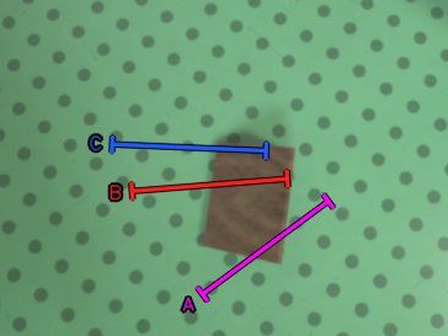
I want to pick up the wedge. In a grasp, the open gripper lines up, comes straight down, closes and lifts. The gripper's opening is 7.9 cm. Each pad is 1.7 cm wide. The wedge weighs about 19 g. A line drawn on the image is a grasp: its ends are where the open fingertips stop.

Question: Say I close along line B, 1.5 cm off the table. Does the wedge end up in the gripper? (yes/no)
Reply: no
